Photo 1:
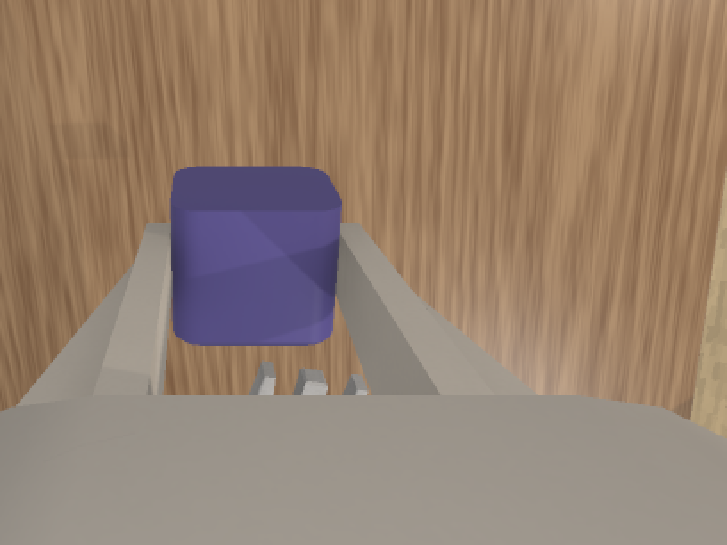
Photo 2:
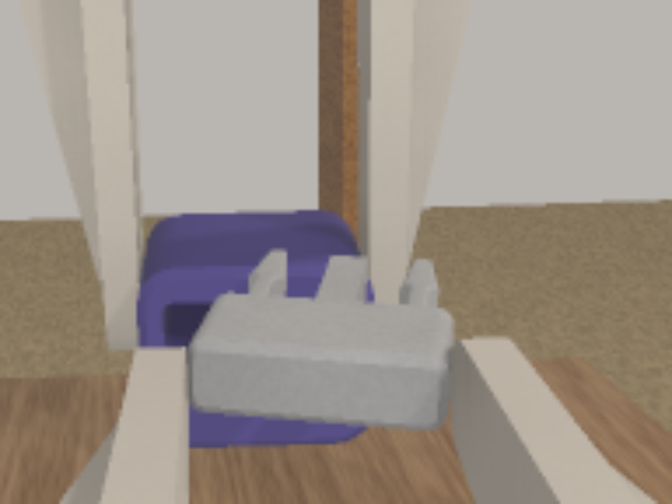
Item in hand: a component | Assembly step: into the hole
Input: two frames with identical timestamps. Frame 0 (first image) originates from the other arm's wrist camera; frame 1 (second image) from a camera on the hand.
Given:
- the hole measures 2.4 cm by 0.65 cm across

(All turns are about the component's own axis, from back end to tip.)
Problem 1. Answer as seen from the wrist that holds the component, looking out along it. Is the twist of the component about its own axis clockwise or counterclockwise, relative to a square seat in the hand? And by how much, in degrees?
2.2° clockwise
